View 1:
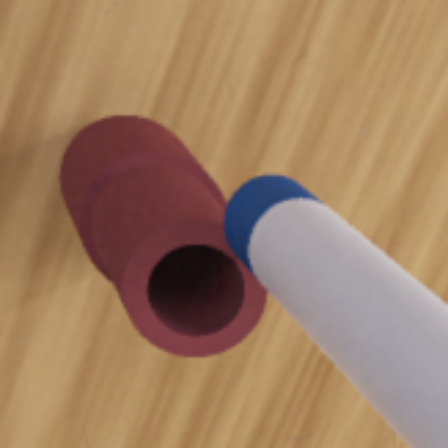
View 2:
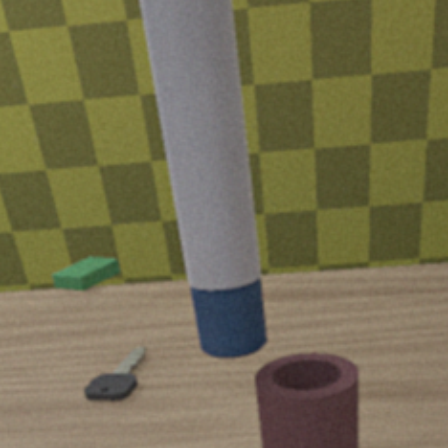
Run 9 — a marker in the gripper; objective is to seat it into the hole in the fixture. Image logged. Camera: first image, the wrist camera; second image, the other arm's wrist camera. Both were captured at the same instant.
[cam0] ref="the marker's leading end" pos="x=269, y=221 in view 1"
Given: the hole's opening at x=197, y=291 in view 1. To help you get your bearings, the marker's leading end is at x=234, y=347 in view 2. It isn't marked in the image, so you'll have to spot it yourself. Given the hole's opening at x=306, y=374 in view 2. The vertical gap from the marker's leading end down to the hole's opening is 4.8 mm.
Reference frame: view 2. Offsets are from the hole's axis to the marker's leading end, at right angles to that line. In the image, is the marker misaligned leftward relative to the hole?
Yes

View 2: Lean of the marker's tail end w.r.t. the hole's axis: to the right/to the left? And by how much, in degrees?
1° left

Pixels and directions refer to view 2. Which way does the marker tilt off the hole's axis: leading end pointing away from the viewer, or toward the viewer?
Toward

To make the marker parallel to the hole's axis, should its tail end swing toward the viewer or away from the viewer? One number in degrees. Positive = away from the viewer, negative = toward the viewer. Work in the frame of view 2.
-2

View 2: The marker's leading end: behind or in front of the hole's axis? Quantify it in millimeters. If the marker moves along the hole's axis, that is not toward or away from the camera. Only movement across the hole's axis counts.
6.2 mm behind

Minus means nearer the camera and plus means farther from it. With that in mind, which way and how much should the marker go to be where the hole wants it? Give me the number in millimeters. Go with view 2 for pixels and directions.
-6.2 mm
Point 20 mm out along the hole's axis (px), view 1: x=225, y=337
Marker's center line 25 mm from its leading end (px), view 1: x=323, y=272
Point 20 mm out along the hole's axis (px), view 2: x=301, y=278
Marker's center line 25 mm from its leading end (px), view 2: x=217, y=222
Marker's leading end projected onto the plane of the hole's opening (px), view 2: x=237, y=368
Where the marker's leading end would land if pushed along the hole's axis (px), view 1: x=261, y=212
